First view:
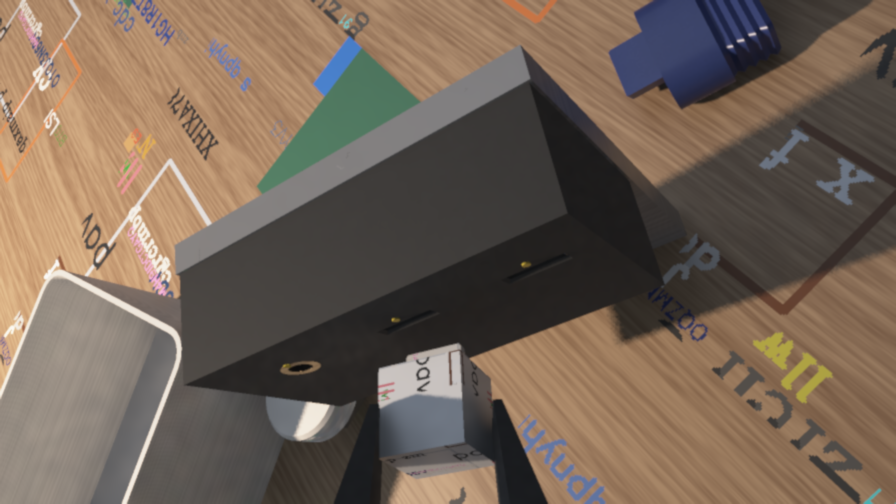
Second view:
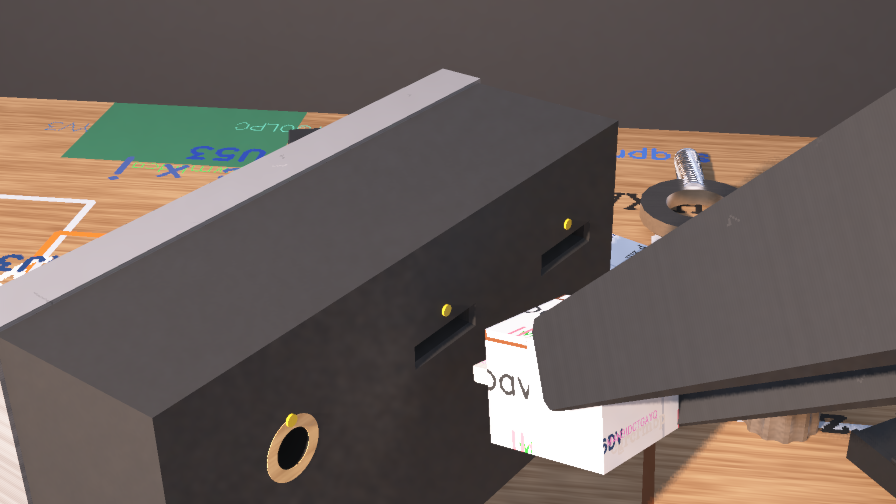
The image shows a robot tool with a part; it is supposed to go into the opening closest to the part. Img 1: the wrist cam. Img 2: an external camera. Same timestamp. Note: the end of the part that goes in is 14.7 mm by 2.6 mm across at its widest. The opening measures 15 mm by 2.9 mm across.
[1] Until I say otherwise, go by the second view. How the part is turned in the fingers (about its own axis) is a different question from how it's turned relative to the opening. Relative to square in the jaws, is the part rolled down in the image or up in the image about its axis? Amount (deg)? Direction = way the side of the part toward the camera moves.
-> 25° down
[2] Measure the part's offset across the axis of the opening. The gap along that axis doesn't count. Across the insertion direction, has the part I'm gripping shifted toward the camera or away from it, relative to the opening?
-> It has shifted away from the camera.
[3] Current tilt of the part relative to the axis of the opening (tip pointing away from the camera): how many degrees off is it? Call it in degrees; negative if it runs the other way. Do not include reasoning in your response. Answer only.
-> +9
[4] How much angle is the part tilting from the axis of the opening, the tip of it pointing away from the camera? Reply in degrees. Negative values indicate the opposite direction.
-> +9
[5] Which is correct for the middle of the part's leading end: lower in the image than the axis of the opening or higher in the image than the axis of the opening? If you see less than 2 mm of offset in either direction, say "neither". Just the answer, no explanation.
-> neither
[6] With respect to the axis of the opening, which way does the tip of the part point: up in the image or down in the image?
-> Down
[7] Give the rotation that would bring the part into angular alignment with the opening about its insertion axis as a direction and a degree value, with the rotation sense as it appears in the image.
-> anticlockwise 10 deg
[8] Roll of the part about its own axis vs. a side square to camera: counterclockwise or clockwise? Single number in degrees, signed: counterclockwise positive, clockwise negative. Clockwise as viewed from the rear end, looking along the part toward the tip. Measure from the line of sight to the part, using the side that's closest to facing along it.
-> +25
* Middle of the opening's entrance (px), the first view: (408, 322)
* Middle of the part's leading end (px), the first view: (435, 351)
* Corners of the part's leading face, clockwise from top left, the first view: (407, 355), (458, 343), (462, 347), (412, 359)
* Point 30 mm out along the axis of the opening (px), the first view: (429, 442)
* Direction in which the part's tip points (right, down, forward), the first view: [-0.04, -0.83, 0.55]
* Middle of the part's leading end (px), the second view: (500, 360)
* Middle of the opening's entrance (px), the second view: (446, 335)
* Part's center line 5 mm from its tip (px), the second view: (524, 365)
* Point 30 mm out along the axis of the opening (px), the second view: (602, 399)
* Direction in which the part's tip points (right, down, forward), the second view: [-0.75, -0.12, 0.65]
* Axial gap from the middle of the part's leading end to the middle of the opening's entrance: 8 mm
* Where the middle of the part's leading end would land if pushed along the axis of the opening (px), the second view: (460, 344)
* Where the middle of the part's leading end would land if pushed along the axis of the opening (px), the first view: (429, 320)
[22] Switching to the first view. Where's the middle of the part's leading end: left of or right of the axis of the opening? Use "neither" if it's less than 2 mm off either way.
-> Right
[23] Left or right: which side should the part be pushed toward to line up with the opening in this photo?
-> left
